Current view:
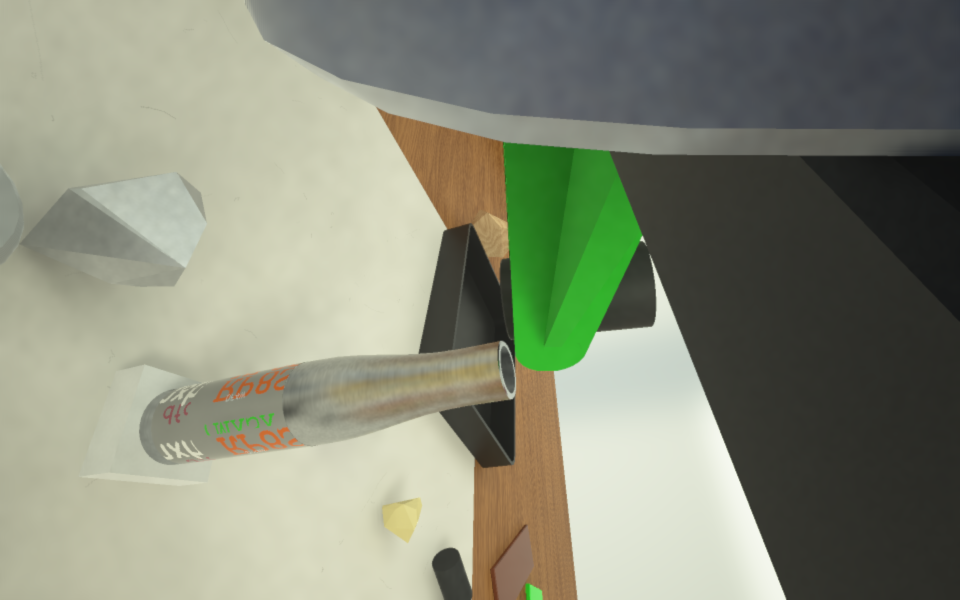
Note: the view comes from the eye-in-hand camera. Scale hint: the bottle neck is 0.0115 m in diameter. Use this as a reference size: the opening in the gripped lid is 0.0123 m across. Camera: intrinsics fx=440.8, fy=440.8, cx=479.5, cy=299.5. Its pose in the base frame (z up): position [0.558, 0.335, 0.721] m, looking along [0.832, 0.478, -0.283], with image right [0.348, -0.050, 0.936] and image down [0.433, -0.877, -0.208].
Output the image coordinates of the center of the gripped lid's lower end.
(506, 299)

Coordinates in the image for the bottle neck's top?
(507, 369)

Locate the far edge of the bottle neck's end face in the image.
(514, 366)

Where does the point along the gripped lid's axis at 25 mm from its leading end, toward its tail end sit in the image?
(643, 284)

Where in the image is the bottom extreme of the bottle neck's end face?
(513, 398)

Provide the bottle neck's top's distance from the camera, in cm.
8.8 cm

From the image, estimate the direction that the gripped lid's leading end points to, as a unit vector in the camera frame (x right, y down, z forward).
[-0.98, 0.11, 0.17]

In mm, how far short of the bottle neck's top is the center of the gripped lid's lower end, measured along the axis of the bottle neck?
3 mm

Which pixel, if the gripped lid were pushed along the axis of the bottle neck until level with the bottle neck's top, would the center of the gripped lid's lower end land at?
(490, 303)

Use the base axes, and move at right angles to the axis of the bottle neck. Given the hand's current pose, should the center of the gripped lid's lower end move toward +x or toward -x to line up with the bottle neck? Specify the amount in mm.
+x, 9 mm

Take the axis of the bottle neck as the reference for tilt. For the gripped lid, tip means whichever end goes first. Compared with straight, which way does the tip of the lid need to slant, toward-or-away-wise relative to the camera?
Away from the camera

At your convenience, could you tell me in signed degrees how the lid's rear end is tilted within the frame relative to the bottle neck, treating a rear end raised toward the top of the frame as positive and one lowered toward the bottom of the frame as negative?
-5.3°

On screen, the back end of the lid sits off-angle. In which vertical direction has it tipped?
Down

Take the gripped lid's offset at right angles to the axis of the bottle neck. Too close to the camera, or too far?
Too close.

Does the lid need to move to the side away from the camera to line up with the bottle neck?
Yes

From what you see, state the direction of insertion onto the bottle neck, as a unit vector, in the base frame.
[0.00, 0.00, -1.00]

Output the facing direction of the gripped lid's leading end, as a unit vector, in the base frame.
[-0.15, 0.03, -0.99]

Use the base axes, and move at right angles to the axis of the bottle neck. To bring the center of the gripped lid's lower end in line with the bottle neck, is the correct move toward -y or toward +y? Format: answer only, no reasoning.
-y

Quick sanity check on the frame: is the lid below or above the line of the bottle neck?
Above

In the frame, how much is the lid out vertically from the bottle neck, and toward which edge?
13 mm, toward the top edge

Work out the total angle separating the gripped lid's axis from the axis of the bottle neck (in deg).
8.7 degrees
